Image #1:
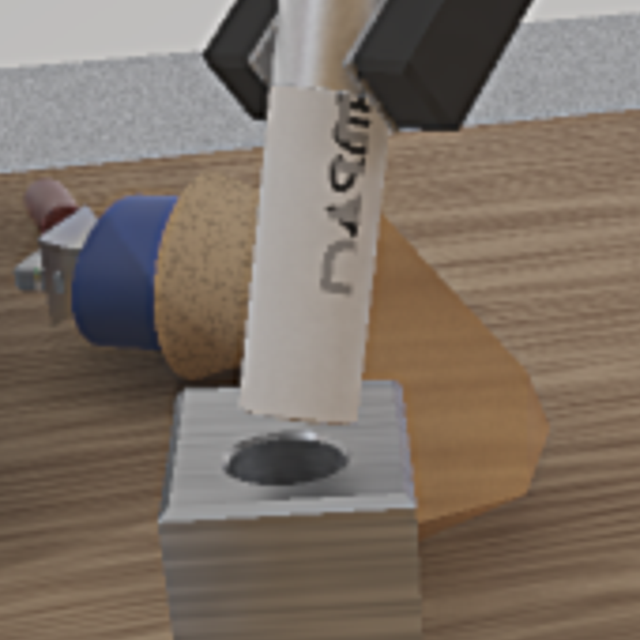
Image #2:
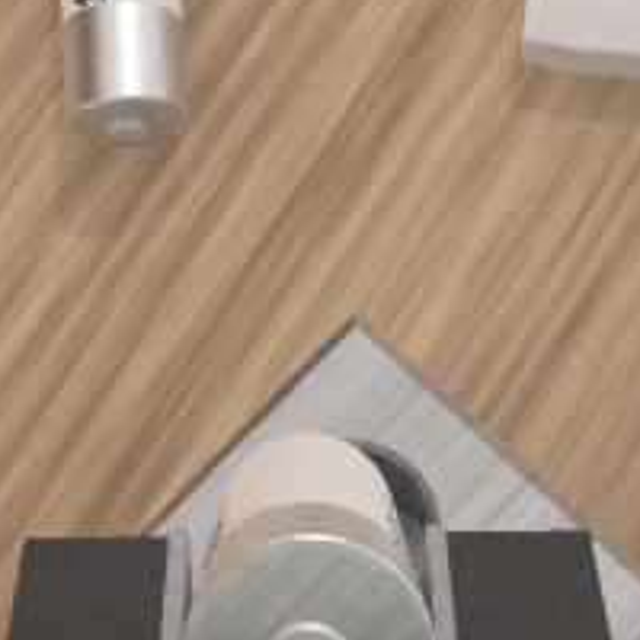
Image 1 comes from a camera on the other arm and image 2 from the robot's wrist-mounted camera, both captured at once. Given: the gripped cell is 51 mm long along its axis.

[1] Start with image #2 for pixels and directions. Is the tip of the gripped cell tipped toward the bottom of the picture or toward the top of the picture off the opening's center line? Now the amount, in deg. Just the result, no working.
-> Up, 20.5°
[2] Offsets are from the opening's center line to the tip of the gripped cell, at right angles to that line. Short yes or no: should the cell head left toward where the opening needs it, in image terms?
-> No
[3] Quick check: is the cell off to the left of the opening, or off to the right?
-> It's off to the left.
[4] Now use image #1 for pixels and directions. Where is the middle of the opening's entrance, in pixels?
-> (286, 457)
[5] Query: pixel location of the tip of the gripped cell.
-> (297, 417)
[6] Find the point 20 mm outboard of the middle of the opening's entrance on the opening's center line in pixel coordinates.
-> (272, 302)
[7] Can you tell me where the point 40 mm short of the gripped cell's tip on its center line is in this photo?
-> (333, 75)
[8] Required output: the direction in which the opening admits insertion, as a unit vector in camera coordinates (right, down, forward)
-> [0.02, 0.85, 0.52]
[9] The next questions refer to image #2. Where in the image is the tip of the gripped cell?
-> (306, 518)
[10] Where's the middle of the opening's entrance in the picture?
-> (346, 531)
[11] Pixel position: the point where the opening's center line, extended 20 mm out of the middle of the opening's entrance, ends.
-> (322, 480)
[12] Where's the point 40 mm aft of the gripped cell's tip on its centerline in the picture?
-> (308, 624)
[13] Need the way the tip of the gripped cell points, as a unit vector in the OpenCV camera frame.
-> [-0.01, -0.05, 1.00]
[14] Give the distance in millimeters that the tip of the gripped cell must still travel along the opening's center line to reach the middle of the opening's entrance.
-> 6 mm
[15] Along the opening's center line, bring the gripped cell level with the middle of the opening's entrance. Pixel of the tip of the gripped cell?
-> (314, 532)
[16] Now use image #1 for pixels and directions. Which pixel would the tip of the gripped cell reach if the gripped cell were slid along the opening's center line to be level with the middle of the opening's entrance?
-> (301, 463)
